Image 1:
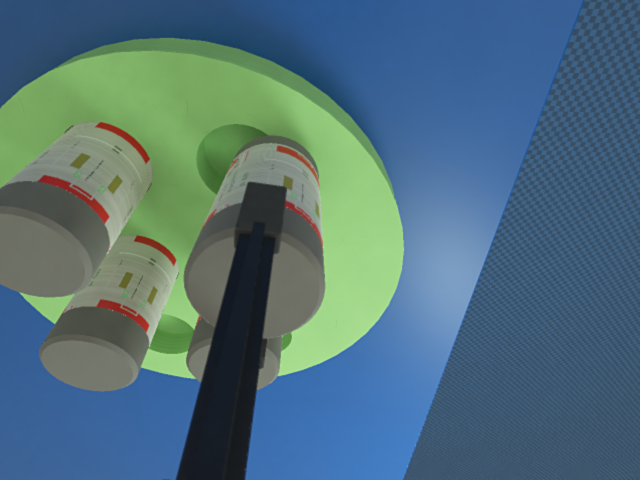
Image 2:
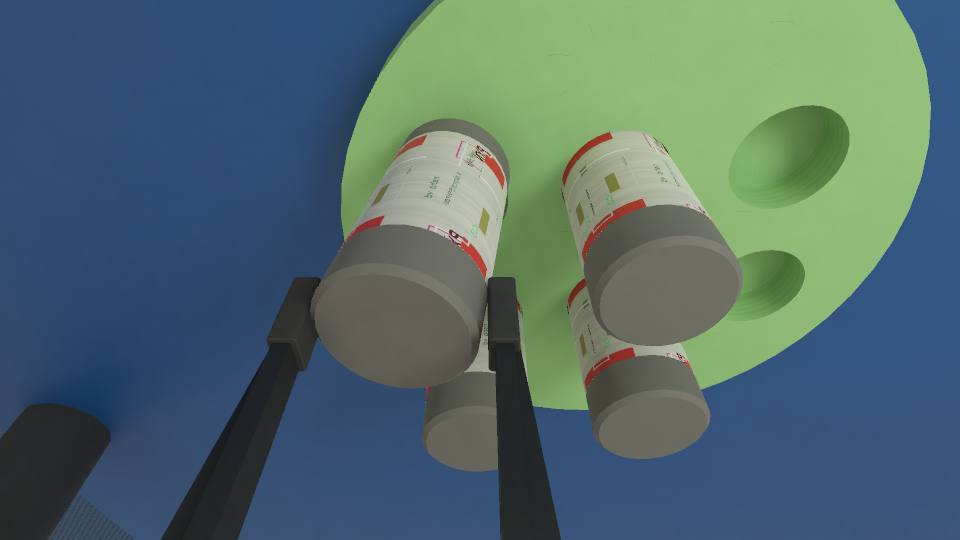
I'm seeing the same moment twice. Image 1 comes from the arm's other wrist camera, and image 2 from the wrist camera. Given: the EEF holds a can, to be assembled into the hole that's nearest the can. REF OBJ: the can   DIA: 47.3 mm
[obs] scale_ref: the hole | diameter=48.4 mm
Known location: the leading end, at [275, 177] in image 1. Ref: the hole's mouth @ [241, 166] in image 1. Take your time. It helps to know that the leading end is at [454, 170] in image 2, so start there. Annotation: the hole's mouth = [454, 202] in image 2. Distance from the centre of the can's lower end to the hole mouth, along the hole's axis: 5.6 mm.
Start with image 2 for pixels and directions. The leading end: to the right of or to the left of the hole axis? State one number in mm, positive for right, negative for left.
-1.3

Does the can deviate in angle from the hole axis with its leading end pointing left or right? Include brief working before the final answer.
Leading end at [454, 170]
50 mm back along its center line: [429, 237]
If it were straight, that would be at [448, 239]
The difference has a component of 19.3 px left
At about 2.91 px/mm, that's 19.3 / 2.91 = 6.6 mm
Its tail end leans asin(6.6 / 50) = 8° that way, so its leading end points right
So: Right

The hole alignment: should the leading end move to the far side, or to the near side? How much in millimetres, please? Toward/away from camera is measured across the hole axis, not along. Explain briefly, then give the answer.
Image 2: leading end at [454, 170], hole at [454, 202]
Image 1: leading end at [275, 177], hole at [241, 166]
Let g be the gap along the axis, d the offset away from image 2's camera, and s the offset to the right in image 2
s ≈ -1.3 mm
In image 2 it looks -13.1 mm out along the axis: 0.52 g + 0.86 d = -13.1
In image 1 it looks 18.4 mm across the axis (right is positive): -0.99 d + 0.11 s = 18.4
Solving: g = 5.8 mm, d = -18.7 mm
So: 18.7 mm to the far side
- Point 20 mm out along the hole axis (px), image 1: [235, 186]
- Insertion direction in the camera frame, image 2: [0.00, -0.62, 0.78]
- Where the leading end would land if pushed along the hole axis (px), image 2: [454, 164]
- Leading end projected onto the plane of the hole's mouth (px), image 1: [275, 172]
